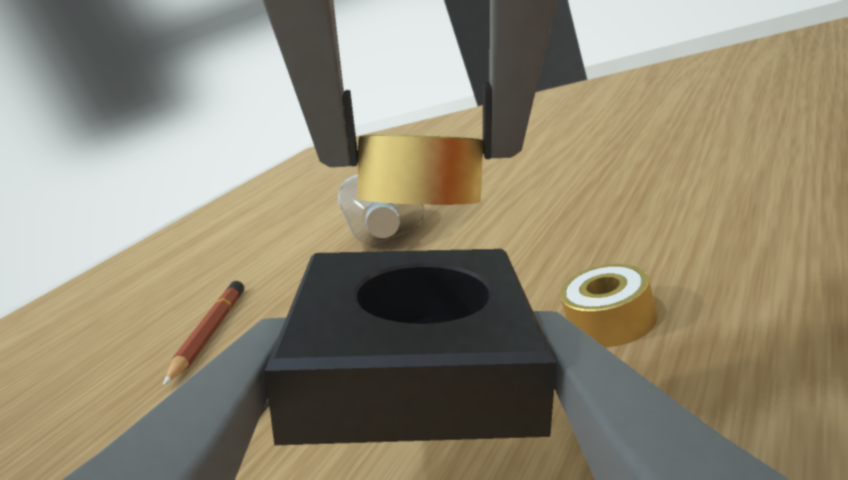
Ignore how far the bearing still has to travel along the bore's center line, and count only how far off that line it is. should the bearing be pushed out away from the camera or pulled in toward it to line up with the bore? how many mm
pulled in toward the camera, 16 mm
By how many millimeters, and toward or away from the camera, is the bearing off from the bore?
16 mm away from the camera.
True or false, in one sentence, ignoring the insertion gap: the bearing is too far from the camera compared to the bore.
True, it is too far from the camera.
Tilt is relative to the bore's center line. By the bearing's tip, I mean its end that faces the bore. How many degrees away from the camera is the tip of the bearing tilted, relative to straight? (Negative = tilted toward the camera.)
-12°
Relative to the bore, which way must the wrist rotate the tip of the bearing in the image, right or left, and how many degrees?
Right, 2 degrees
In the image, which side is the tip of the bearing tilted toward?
Left
